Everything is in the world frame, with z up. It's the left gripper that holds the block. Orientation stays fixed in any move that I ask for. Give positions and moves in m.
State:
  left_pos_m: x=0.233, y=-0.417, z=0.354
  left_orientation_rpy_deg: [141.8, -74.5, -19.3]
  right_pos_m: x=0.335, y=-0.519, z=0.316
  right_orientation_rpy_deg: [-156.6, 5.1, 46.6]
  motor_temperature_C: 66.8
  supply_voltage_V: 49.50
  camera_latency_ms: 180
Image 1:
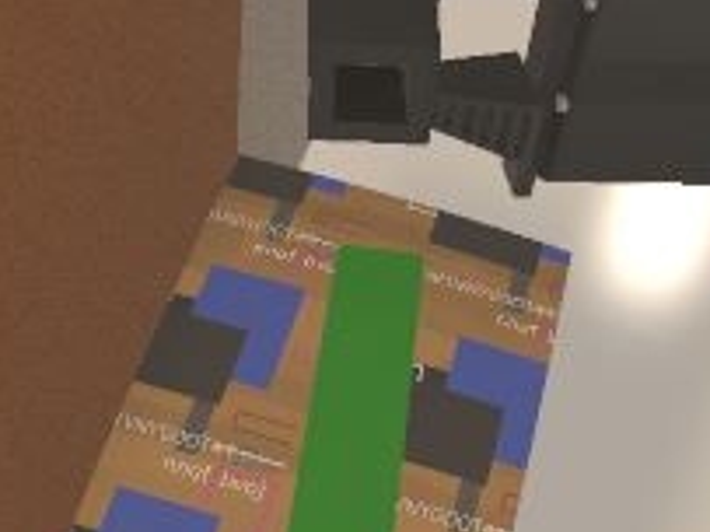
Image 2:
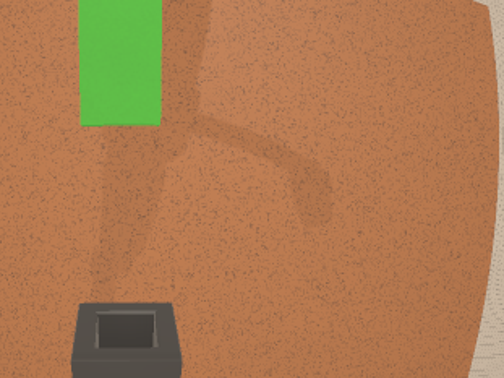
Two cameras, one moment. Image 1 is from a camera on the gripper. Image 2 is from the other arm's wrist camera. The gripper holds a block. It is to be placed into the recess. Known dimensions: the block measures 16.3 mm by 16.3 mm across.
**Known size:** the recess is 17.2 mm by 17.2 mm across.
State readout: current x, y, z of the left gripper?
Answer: x=0.233, y=-0.417, z=0.354
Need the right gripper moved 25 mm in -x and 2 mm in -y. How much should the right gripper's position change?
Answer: x=-0.025, y=-0.002, z=0.000
